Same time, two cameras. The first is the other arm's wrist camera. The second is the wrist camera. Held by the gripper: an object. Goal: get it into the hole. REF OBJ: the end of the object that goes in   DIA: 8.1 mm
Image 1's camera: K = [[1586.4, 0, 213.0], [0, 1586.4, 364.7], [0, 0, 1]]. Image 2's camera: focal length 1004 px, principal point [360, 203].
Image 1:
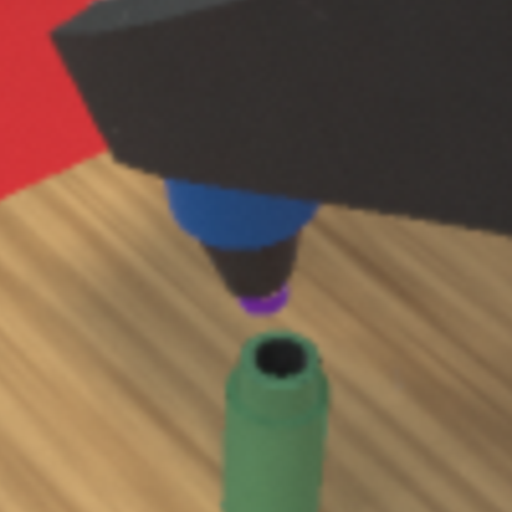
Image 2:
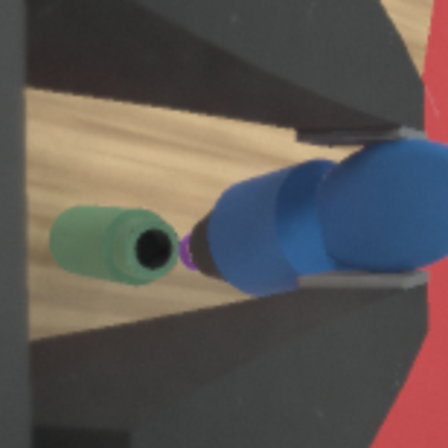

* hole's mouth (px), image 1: [280, 357]
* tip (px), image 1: [263, 296]
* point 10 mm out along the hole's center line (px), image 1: [283, 312]
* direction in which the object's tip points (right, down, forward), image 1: [0.13, 0.61, 0.78]
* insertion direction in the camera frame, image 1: [-0.02, 0.69, 0.72]
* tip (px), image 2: [195, 251]
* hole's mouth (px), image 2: [153, 249]
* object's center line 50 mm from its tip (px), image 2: [345, 218]
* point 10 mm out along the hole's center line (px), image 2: [175, 252]
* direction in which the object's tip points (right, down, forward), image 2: [-0.64, 0.15, 0.75]
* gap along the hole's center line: 0.011 m
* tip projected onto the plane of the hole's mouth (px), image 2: [171, 248]
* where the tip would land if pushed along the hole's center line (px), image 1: [260, 344]

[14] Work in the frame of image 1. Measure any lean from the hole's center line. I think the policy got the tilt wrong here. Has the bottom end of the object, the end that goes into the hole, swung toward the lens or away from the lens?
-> away

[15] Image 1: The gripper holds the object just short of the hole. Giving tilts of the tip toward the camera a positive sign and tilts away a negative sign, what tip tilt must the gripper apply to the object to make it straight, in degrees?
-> +7°

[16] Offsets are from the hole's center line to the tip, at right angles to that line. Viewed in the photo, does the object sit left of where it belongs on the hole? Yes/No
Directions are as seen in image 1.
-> Yes

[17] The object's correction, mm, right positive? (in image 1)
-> 3 mm

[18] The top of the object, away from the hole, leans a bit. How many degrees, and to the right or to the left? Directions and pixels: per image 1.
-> 8° to the left

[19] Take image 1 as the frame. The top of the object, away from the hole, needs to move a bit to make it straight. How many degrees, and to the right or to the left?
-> 8° to the right

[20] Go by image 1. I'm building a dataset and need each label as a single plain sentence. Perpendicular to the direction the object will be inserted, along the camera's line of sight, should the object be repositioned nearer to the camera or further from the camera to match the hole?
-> It should be repositioned nearer to the camera.
